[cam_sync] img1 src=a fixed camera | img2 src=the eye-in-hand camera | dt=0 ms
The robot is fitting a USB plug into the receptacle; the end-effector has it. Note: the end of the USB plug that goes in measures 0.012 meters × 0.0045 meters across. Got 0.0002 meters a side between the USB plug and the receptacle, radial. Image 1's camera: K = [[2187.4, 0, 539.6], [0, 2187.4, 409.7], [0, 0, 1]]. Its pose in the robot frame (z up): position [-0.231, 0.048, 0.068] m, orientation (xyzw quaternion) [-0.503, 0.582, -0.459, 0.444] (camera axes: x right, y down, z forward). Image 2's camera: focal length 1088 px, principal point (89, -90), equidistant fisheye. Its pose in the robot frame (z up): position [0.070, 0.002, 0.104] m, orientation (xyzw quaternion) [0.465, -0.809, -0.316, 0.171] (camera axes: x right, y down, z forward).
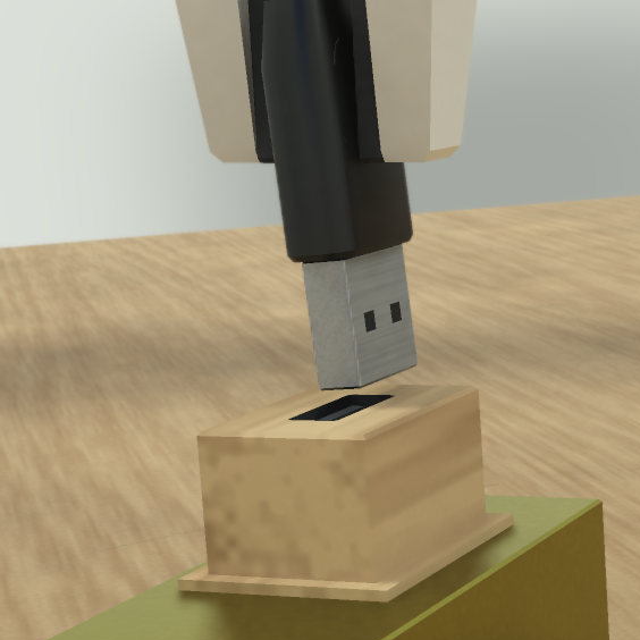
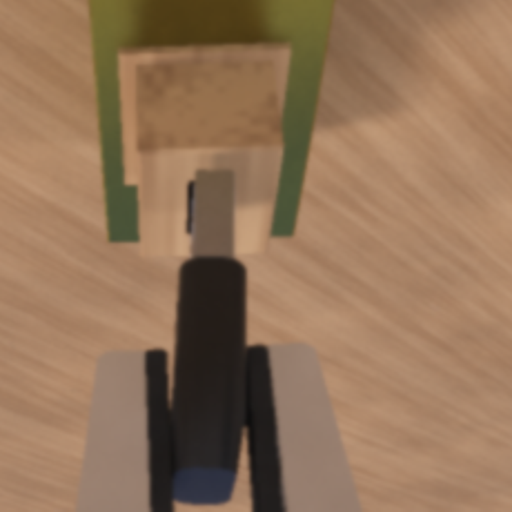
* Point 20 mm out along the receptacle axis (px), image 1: (326, 188)
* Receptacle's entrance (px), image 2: (207, 207)
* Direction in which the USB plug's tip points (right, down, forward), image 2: [0.09, -0.67, 0.73]
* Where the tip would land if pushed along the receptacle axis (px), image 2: (211, 184)
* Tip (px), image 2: (212, 197)
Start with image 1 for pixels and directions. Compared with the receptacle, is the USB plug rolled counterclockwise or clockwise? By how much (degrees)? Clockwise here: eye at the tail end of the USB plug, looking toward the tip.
1° clockwise
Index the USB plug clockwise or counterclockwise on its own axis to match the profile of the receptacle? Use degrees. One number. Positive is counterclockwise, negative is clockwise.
+1
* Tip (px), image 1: (369, 378)
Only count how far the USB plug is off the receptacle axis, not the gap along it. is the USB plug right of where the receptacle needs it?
yes
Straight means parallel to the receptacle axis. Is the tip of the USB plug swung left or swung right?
It's swung right.
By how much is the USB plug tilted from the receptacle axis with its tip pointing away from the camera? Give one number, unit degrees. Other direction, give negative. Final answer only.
-2
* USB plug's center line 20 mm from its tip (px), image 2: (208, 352)
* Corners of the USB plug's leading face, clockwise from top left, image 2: (195, 168), (235, 169), (228, 224), (191, 223)
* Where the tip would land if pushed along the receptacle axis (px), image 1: (370, 397)
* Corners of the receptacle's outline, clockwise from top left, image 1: (286, 420), (349, 394), (396, 395), (335, 421)
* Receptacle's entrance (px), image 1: (342, 407)
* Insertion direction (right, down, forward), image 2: [0.02, -0.67, 0.74]
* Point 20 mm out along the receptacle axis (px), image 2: (215, 357)
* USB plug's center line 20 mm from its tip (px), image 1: (341, 164)
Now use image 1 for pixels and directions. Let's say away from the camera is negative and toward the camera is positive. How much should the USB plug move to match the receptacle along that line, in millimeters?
+4.4 mm
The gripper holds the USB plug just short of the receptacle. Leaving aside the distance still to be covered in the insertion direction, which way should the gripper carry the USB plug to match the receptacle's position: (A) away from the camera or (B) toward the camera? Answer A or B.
B
